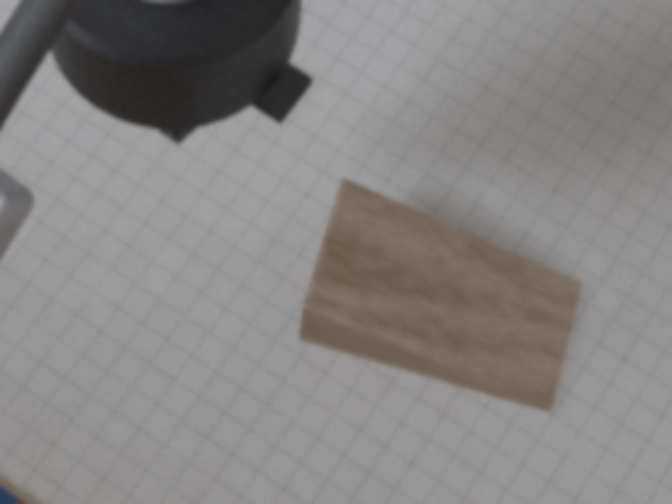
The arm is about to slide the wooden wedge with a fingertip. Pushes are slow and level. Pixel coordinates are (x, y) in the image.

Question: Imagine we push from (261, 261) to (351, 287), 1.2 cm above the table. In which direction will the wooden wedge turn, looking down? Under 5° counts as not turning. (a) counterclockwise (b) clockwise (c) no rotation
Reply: c
